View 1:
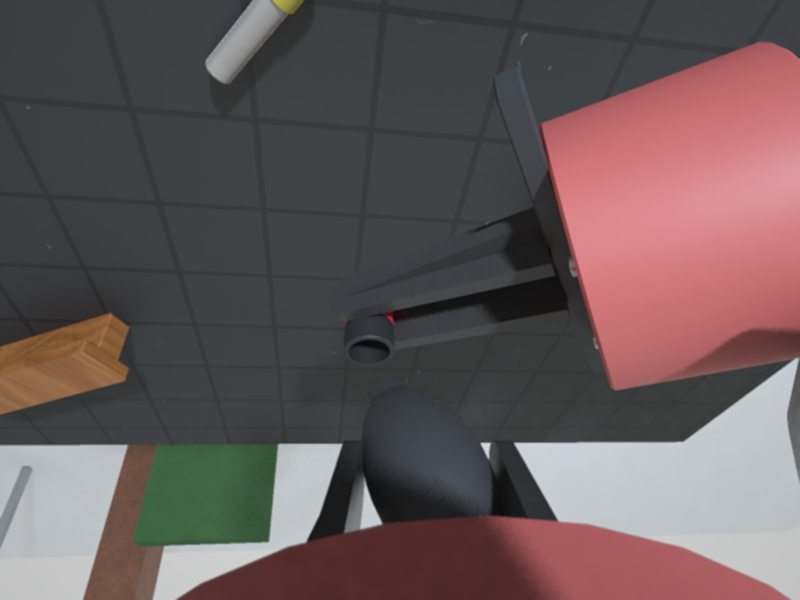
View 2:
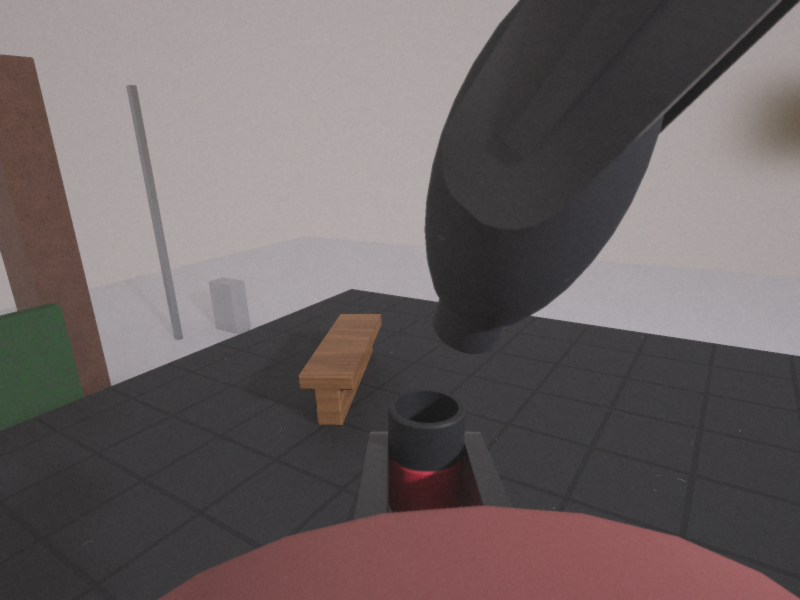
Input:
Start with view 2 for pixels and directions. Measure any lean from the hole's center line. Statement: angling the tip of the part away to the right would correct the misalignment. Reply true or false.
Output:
true

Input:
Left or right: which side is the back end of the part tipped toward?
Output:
Right

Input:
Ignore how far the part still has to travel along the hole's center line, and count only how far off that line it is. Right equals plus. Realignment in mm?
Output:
-6.9 mm

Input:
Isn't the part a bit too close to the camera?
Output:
Yes

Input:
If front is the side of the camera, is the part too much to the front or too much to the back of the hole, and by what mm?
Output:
Too much to the front, 8.4 mm.

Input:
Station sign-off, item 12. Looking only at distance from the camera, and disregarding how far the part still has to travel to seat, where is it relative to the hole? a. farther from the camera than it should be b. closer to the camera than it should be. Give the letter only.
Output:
b

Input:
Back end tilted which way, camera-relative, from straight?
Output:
Toward the camera.
